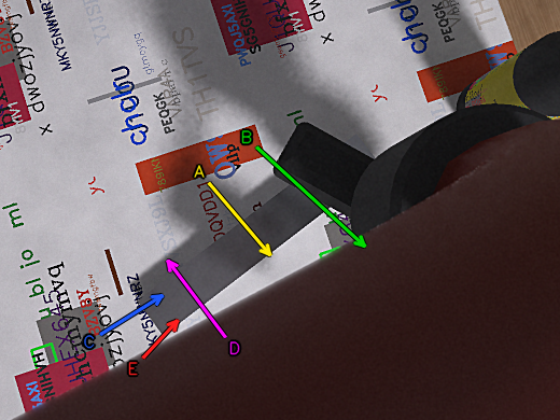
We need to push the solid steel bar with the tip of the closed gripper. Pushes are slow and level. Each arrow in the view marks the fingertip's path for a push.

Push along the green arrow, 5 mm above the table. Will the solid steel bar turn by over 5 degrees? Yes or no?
Yes
